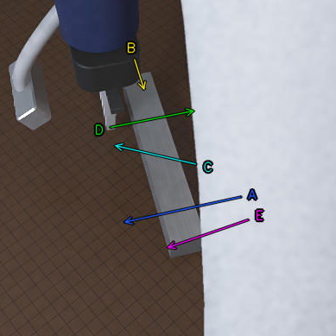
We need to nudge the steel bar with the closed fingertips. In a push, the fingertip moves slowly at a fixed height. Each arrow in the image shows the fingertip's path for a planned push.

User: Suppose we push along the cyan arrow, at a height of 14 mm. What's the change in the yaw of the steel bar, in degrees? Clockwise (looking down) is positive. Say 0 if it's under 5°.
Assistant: 0
